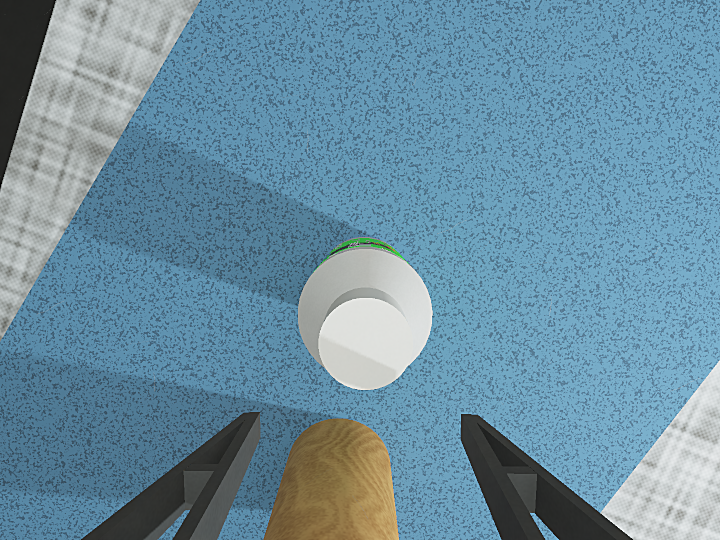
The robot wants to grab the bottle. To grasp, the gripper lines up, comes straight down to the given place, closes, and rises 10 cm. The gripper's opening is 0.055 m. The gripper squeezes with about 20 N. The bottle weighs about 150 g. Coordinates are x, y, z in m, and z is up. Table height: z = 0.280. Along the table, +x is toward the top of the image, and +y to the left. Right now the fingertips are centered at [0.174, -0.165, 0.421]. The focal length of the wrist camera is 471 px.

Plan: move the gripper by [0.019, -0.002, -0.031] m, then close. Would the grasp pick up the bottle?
Yes.

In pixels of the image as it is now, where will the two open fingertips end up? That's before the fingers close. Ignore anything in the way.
[284, 329] and [449, 330]

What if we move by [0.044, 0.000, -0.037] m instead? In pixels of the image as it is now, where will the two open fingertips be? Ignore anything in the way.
[281, 253] and [442, 254]

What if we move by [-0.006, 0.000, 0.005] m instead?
[257, 453] and [463, 455]

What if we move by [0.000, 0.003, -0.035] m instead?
[271, 380] and [430, 381]

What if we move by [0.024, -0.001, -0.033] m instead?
[282, 315] and [445, 316]

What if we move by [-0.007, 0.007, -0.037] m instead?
[262, 397] and [417, 398]

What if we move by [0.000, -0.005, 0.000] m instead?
[276, 425] and [477, 426]
